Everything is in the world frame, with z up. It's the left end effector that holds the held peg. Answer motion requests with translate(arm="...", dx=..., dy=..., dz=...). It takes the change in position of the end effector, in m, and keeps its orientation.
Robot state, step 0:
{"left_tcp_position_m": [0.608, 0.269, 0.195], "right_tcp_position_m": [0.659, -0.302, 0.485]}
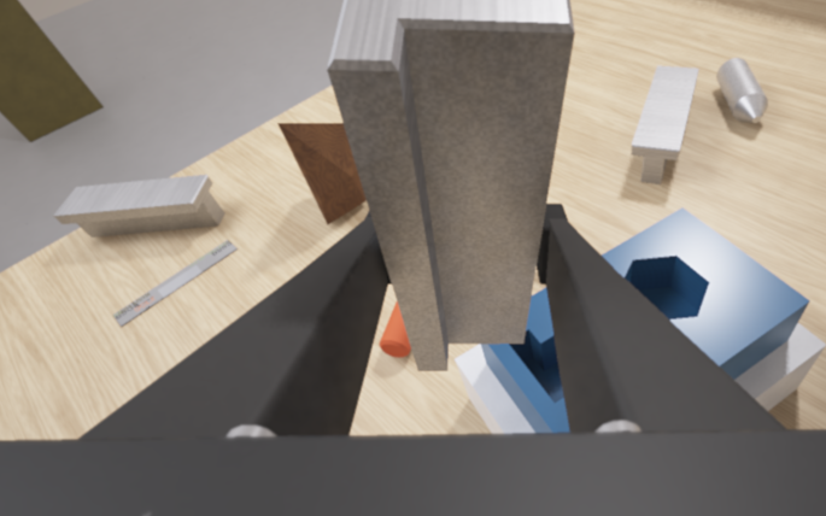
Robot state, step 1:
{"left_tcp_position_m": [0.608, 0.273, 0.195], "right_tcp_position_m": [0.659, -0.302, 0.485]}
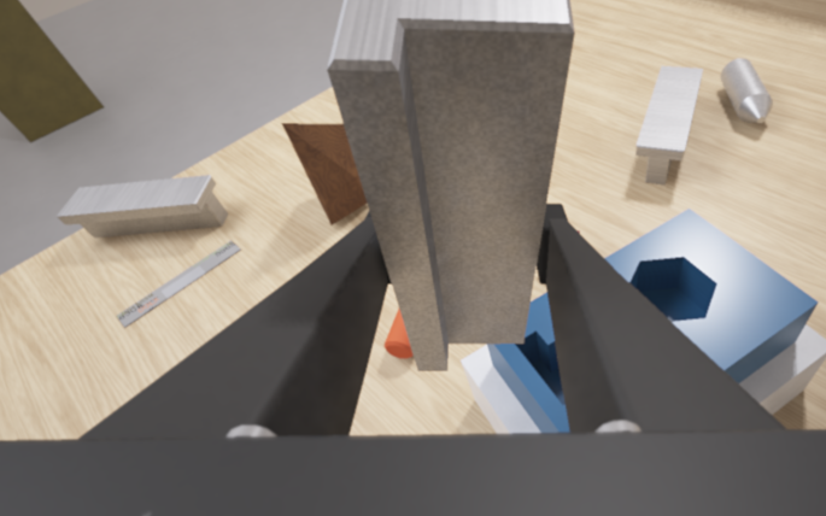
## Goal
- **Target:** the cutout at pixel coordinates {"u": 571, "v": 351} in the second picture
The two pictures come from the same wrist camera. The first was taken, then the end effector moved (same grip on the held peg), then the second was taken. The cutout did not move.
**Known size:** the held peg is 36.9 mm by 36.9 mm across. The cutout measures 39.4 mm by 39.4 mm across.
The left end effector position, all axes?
[0.608, 0.273, 0.195]
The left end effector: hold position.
translate(arm="left", dx=0.000, dy=0.000, dz=0.000)
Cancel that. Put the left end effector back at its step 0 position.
translate(arm="left", dx=0.000, dy=-0.004, dz=0.000)
